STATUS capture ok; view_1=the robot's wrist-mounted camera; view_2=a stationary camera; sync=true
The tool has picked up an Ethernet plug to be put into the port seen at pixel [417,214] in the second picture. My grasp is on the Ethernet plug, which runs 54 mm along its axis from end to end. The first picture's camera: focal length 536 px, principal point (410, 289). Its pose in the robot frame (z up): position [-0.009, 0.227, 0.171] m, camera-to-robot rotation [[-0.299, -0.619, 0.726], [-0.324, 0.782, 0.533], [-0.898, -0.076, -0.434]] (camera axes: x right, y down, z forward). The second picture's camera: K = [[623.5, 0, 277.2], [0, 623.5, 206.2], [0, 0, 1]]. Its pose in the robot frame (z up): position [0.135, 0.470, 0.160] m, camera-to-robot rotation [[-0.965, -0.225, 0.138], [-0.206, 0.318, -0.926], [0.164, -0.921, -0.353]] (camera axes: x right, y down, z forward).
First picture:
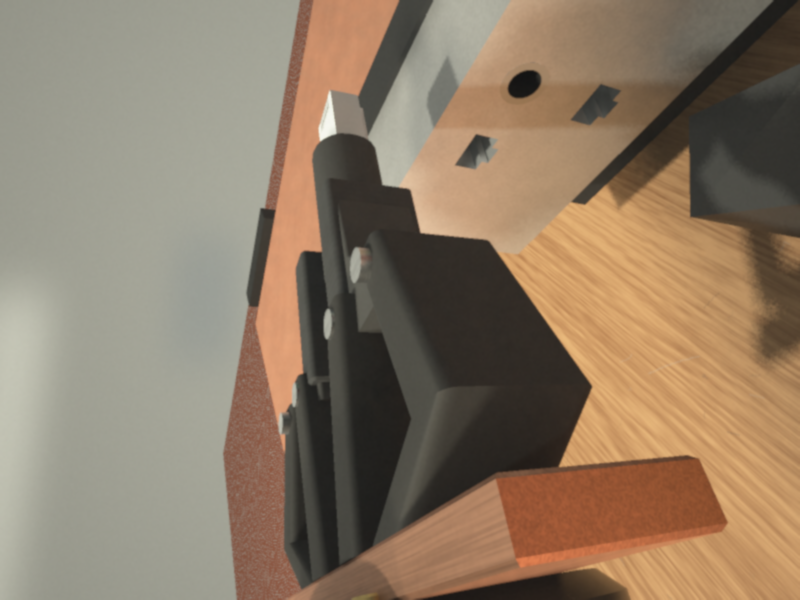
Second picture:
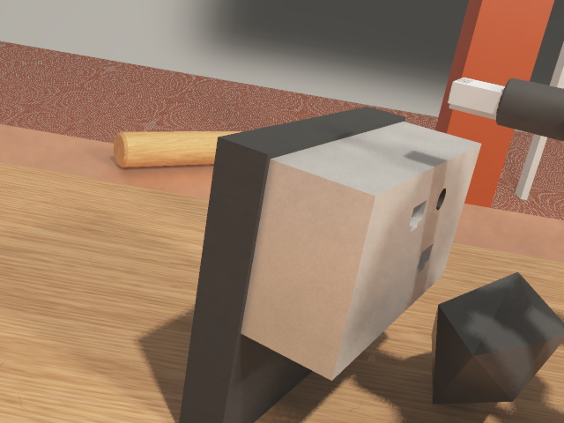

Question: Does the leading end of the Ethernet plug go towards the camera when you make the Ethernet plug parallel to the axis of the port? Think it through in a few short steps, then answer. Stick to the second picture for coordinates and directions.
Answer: If it were straight, the Ethernet plug would be seen about 74° from end-on
It's seen about 76° from end-on
Its tail end leans 76 - 74 = 2° away from the camera, so its leading end points towards the camera
=> No
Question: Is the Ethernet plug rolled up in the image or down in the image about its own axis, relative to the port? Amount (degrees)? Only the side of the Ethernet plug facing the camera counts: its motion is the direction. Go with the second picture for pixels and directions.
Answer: 3° down
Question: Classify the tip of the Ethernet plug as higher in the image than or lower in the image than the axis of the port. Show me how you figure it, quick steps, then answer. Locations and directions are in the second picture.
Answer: Leading end at (455, 89), port at (417, 214)
Gap along the axis ≈ 0.4 mm
Pushed straight in, it lands at (454, 89)
Its miss has a component of 129.6 px up in the image
Scale that way ≈ 3.16 px/mm
Offset = 129.6 / 3.16 = 41.0 mm
=> Higher
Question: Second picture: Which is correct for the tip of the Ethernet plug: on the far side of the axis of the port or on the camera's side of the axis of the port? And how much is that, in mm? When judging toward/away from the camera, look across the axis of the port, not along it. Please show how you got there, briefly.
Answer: The second picture: leading end at (455, 89), port at (417, 214)
The first picture: leading end at (337, 111), port at (475, 152)
Let g be the gap along the axis, d the offset away from the second picture's camera, and s the offset downward in the second picture
s ≈ -41.0 mm
In the second picture it looks -2.4 mm out along the axis: 0.96 g + 0.26 d + 0.03 s = -2.4
In the first picture it looks -28.4 mm across the axis (right is positive): 0.83 d + 0.56 s = -28.4
Solving: g = 0.6 mm, d = -6.6 mm
=> 6.6 mm to the camera's side
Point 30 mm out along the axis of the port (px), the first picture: (502, 240)
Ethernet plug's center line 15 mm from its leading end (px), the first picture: (344, 155)
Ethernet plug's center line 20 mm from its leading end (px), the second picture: (520, 105)
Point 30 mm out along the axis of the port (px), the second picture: (508, 246)
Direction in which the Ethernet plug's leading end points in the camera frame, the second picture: [-0.85, -0.31, 0.43]
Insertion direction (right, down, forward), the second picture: [-0.83, -0.32, 0.46]
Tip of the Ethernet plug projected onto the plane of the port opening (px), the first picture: (337, 110)
